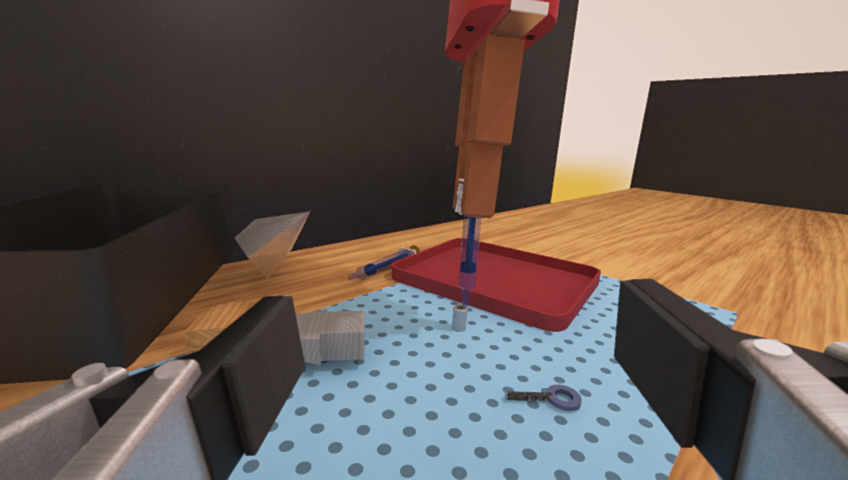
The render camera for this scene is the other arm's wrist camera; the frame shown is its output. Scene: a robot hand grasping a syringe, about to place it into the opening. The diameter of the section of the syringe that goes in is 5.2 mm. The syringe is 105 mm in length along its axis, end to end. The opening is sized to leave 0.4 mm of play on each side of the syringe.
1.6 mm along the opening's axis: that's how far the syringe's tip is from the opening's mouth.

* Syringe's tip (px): (464, 305)
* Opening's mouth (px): (460, 307)
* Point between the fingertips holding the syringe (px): (471, 214)
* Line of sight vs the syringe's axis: 70 deg
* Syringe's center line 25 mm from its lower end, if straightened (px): (467, 273)
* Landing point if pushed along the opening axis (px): (464, 307)
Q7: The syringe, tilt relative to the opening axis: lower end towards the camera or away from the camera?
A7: Towards
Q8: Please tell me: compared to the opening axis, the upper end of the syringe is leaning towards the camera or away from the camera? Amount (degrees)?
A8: 5 deg away
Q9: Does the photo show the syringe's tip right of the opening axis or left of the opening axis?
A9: Right
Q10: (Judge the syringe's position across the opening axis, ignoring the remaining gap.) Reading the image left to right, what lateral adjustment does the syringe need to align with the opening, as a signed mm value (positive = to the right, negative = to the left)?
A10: -3.1 mm
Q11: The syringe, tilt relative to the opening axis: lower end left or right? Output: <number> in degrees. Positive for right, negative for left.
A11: 0
